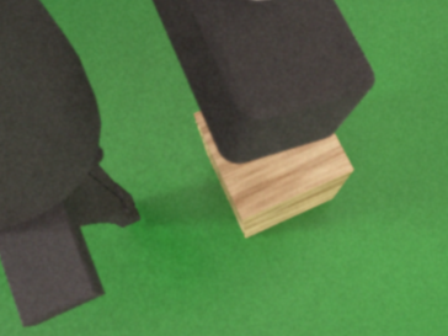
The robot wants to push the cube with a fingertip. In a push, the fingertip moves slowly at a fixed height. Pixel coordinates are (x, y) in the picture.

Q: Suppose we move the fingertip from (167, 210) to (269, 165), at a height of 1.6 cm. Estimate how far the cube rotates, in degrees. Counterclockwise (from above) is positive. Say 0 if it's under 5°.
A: 0
